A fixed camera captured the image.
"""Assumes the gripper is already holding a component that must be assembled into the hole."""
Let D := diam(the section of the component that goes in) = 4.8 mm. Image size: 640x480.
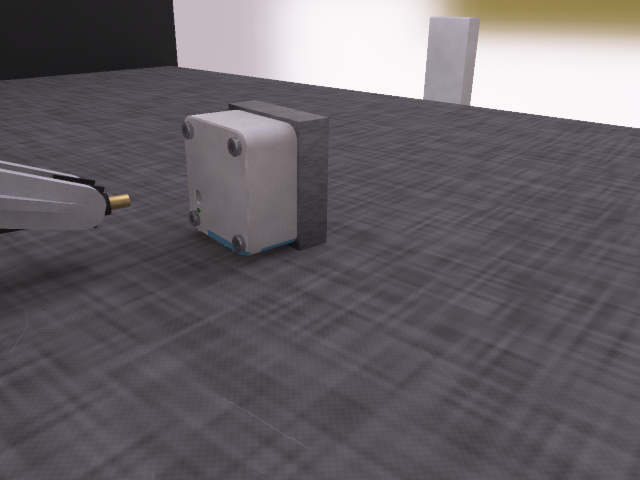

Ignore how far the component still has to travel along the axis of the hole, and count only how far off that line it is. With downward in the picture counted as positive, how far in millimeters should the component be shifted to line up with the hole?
+4.2 mm
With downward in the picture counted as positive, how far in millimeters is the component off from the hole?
-4.2 mm
